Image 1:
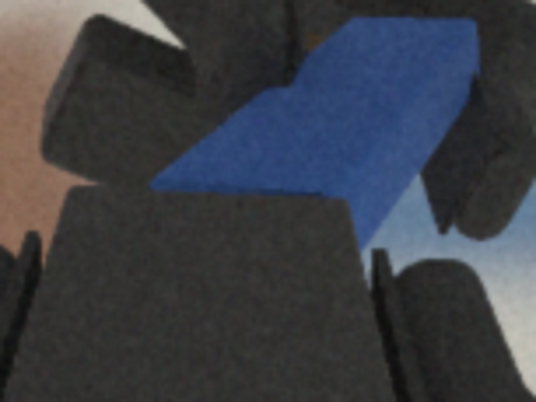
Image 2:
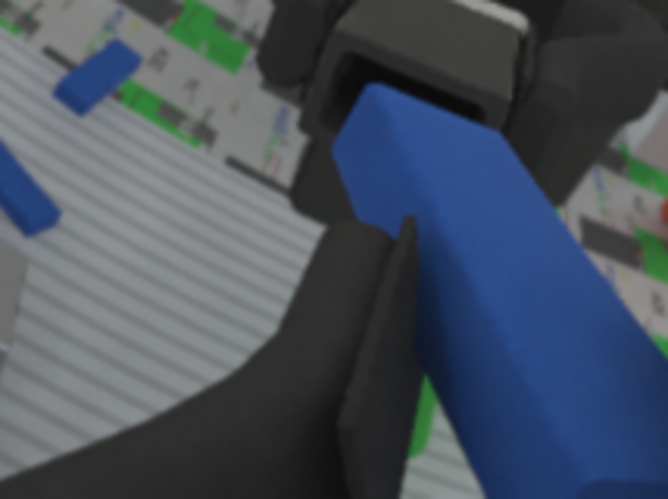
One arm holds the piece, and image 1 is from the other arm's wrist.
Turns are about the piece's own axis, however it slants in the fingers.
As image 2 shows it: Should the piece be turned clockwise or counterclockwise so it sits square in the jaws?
counterclockwise

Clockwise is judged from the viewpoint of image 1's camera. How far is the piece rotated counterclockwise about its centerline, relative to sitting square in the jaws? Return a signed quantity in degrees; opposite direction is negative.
+33

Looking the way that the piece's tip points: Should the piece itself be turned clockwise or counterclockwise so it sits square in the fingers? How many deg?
33° counterclockwise
